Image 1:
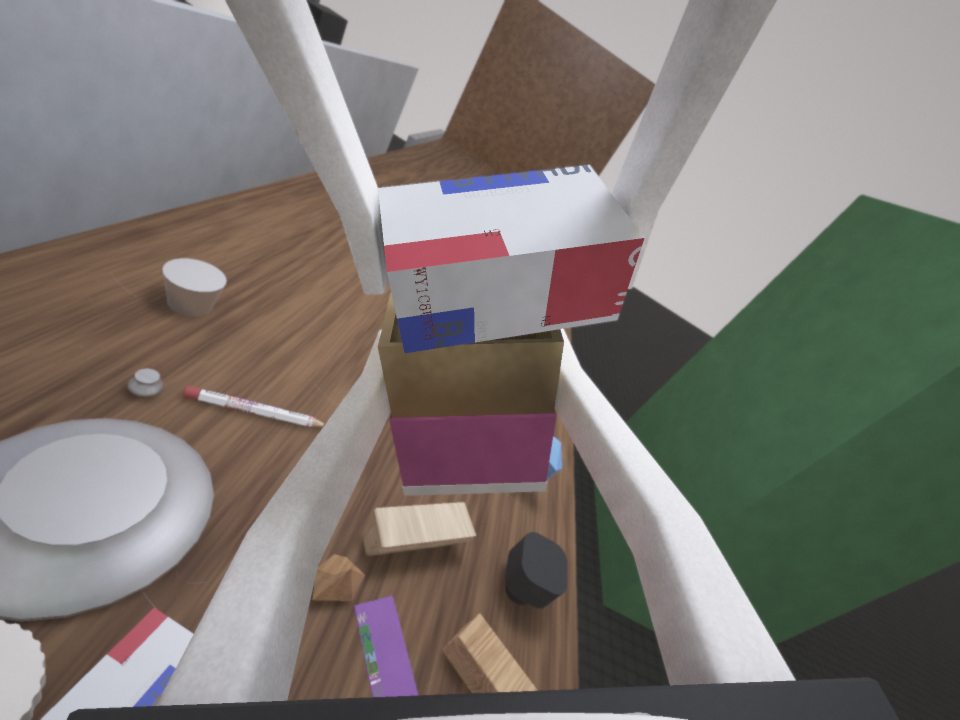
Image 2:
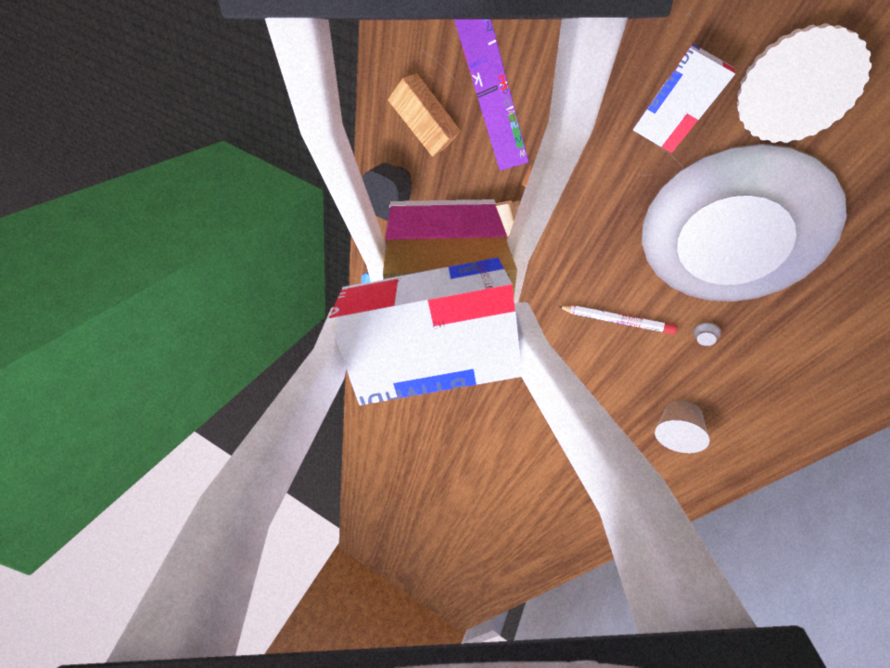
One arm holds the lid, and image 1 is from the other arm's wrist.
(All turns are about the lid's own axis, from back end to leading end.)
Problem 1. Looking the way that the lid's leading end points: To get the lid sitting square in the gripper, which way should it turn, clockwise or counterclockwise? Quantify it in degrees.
10° clockwise
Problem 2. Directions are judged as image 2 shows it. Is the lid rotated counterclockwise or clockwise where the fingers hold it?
Counterclockwise
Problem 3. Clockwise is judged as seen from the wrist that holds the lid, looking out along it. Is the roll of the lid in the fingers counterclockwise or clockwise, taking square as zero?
Counterclockwise
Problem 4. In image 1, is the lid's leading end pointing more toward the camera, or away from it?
Away
